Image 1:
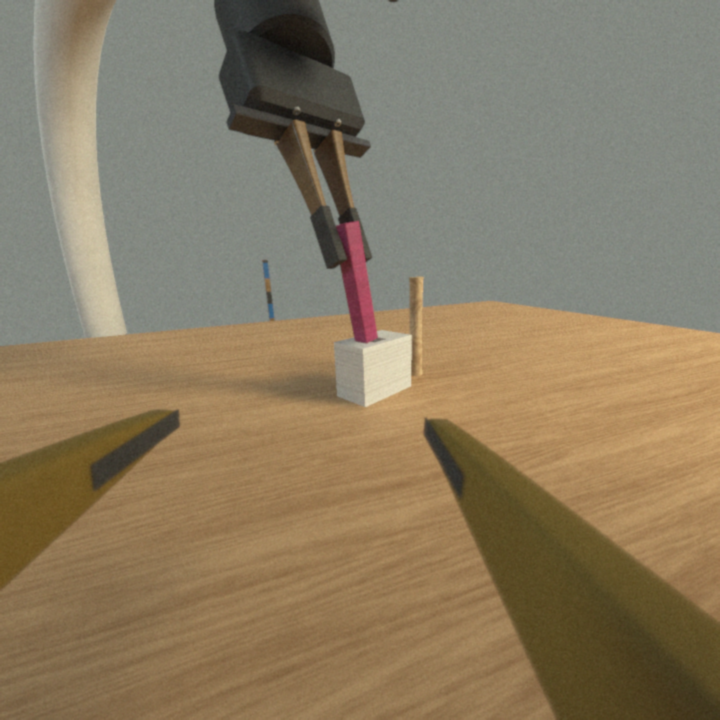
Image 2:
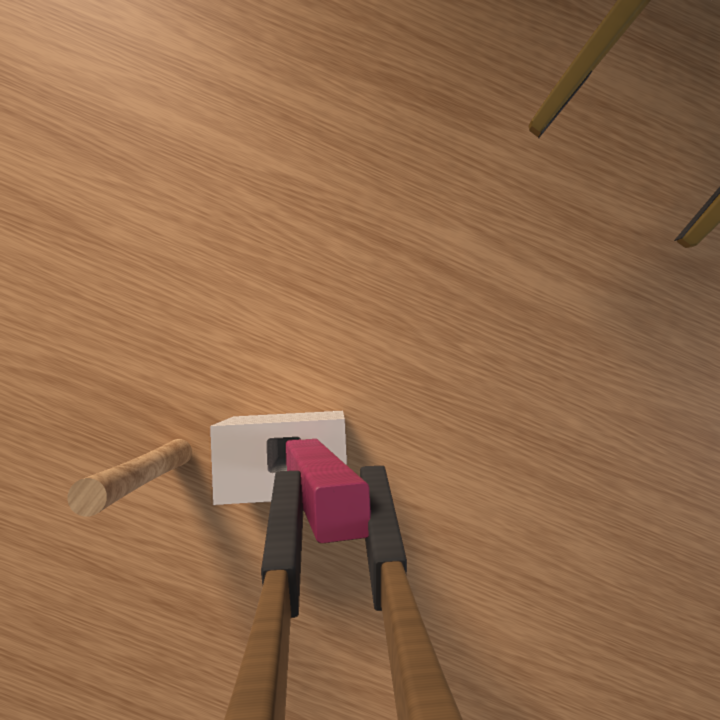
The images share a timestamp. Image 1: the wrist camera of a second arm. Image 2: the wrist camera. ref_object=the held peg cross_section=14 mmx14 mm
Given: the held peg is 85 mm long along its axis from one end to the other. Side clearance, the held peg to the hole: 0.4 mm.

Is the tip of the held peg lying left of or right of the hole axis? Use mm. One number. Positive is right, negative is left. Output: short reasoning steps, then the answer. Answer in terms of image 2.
Leading end at (303, 456), hole at (284, 454)
Gap along the axis ≈ 1.4 mm
Pushed straight in, it lands at (303, 455)
Its miss has a component of 18.8 px right
Scale that way ≈ 2.39 px/mm
Offset = 18.8 / 2.39 = 7.9 mm
Answer: +7.9

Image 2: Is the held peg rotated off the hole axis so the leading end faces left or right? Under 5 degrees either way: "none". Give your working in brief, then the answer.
Leading end at (303, 456)
50 mm back along its center line: (321, 482)
If it were straight, that would be at (292, 483)
The difference has a component of 29.0 px right
At about 3.18 px/mm, that's 29.0 / 3.18 = 9.1 mm
Its back end leans asin(9.1 / 50) = 10° that way, so its leading end points left
Answer: left
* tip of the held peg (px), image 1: (366, 339)
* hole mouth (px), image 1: (374, 339)
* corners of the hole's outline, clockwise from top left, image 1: (360, 339), (373, 336), (387, 339), (374, 342)
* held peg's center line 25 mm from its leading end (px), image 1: (360, 308)
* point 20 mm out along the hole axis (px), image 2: (278, 463)
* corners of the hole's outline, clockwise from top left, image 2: (266, 438), (301, 436), (303, 471), (267, 473)
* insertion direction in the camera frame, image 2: [-0.05, 0.03, 1.00]
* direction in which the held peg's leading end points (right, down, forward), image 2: [-0.23, 0.03, 0.97]
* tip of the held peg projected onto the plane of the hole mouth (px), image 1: (366, 341)

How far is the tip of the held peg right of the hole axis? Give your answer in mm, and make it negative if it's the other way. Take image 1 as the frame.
-6.0

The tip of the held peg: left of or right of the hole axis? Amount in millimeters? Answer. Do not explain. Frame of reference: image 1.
left, 6.0 mm

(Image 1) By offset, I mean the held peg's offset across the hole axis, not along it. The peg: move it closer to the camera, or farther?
Farther

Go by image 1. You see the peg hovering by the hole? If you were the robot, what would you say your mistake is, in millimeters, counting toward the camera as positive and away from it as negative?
+5.1 mm
